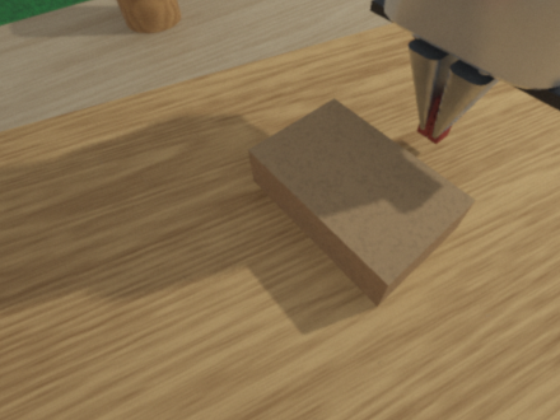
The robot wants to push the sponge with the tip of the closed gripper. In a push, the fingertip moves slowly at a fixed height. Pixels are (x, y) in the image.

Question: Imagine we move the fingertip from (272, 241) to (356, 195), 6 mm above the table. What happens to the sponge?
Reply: It slides along with almost no turn.
